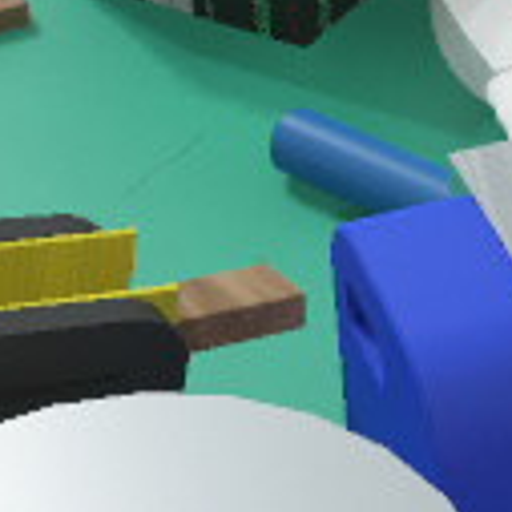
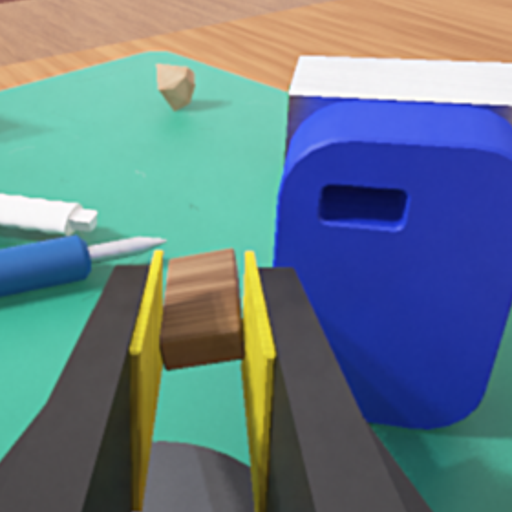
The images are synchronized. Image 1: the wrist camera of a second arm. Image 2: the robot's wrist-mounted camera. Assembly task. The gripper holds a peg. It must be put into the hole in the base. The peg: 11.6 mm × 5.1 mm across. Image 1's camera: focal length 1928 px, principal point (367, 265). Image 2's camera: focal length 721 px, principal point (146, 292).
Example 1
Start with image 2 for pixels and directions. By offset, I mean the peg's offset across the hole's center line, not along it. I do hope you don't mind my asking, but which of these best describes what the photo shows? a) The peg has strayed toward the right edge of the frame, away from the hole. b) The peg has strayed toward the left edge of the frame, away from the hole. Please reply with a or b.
b
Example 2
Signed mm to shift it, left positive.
-23.5 mm
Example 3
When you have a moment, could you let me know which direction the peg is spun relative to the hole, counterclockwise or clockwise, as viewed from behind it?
Counterclockwise
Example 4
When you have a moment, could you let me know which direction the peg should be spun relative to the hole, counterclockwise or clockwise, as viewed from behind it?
Clockwise
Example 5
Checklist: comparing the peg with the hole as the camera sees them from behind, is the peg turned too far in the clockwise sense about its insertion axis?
No
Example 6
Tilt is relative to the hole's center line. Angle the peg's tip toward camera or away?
toward
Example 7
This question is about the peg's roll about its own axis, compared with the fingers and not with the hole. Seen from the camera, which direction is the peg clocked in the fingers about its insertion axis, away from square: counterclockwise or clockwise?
counterclockwise
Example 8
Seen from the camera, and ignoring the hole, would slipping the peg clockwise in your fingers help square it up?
Yes
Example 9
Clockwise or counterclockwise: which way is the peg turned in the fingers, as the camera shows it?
counterclockwise
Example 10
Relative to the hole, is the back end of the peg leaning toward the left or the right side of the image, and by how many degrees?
Toward the right side, 9 degrees
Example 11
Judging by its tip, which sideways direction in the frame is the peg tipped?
Left
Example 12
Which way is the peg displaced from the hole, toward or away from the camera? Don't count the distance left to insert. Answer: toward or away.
away
